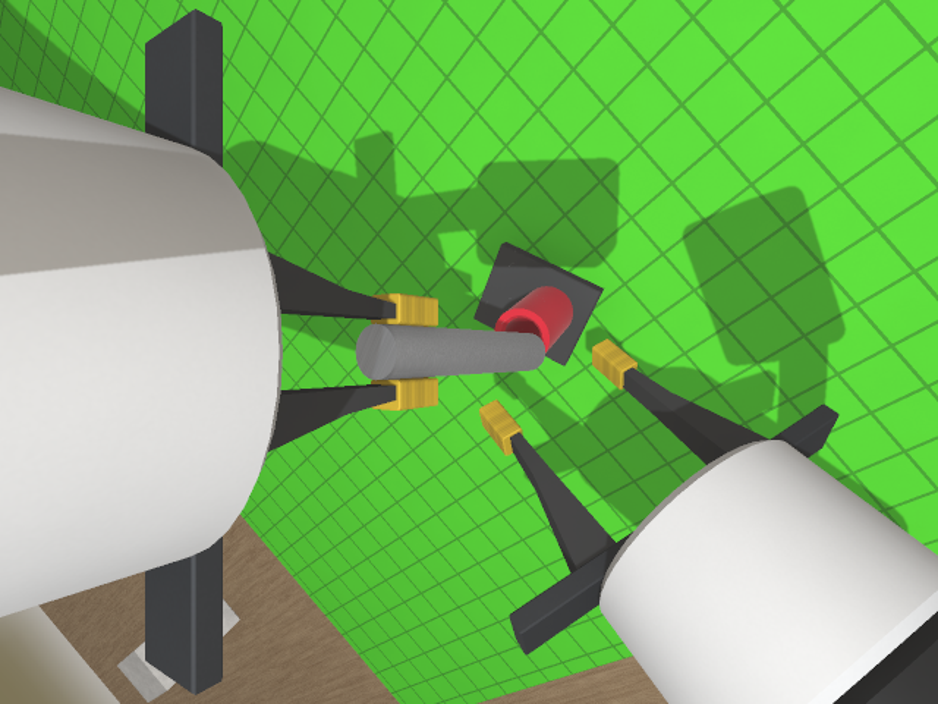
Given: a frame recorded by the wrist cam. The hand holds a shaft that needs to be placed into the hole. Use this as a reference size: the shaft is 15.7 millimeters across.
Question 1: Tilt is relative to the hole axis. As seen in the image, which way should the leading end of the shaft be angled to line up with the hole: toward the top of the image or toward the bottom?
top

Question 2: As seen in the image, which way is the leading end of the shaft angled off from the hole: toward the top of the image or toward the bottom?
bottom

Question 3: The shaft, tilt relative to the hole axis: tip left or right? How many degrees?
right, 11.4°

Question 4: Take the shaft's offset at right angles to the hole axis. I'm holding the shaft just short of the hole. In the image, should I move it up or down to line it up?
up
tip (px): (528, 352)
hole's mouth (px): (521, 336)
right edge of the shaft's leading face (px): (545, 355)
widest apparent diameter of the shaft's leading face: 37 px
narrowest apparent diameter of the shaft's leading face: 33 px
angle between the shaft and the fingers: 0.0°
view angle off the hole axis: 27.0°
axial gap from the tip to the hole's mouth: 5 mm
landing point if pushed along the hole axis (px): (532, 347)
